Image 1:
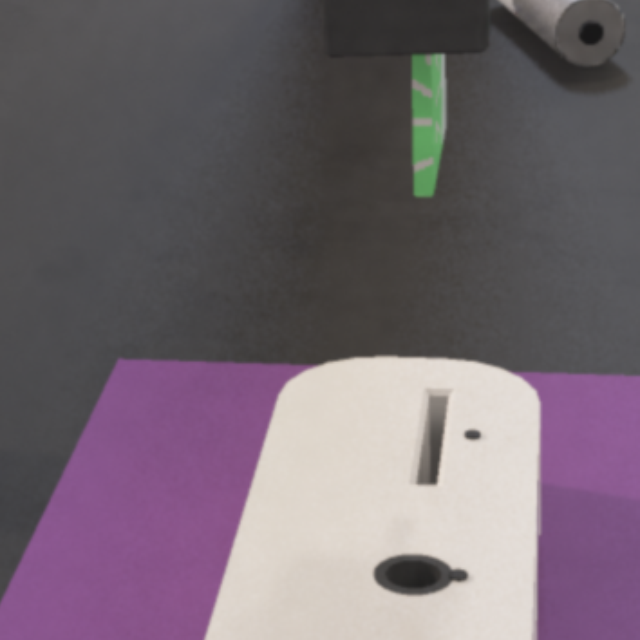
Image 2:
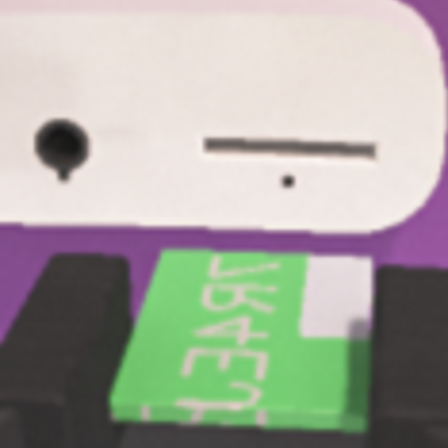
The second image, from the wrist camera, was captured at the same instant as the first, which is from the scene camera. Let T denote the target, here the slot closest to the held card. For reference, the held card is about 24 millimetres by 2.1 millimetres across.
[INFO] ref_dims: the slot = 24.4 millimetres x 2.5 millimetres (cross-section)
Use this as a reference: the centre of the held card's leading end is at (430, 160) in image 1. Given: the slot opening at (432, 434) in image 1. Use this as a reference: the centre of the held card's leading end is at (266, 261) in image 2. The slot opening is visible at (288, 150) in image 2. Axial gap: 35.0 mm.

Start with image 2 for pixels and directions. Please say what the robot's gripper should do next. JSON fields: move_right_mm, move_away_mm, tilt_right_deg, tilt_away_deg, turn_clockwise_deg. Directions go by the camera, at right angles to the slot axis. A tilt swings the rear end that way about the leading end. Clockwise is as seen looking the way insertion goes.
{"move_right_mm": 0.0, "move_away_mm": -0.2, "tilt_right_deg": 0, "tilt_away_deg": 0, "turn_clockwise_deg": 0}
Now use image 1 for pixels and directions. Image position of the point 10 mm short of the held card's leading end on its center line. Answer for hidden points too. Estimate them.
(429, 77)
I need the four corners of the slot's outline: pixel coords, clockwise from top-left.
(429, 390), (449, 391), (437, 483), (415, 482)
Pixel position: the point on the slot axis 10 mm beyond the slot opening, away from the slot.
(431, 358)
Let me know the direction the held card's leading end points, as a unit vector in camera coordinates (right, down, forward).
[0.05, 0.95, 0.30]
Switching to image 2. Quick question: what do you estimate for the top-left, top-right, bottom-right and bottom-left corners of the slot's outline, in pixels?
(202, 139), (375, 145), (374, 162), (203, 155)
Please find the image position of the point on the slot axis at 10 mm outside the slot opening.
(283, 176)
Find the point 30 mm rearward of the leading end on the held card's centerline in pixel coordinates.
(239, 404)
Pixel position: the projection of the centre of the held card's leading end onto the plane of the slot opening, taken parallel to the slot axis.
(288, 151)
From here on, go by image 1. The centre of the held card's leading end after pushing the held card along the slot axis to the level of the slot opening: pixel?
(434, 434)
